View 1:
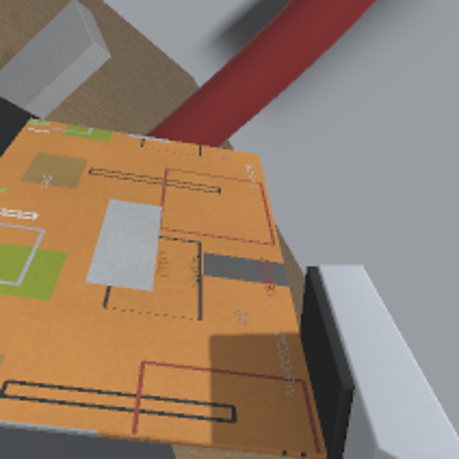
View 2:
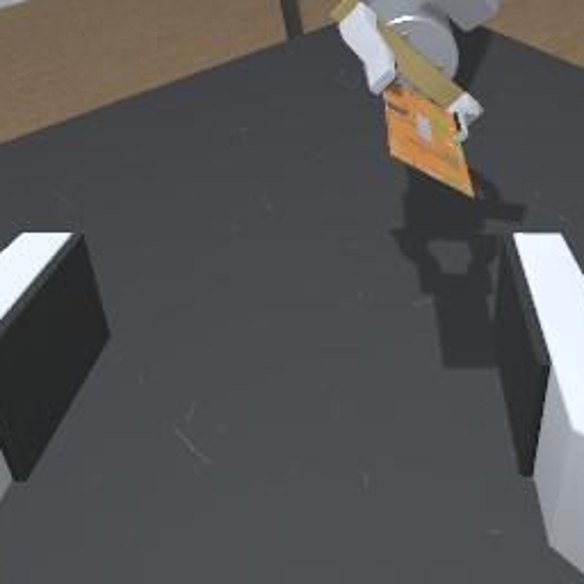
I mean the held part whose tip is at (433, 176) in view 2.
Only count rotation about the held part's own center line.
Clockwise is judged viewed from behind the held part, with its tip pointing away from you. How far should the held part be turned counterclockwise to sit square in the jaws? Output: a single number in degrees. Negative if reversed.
+9.2
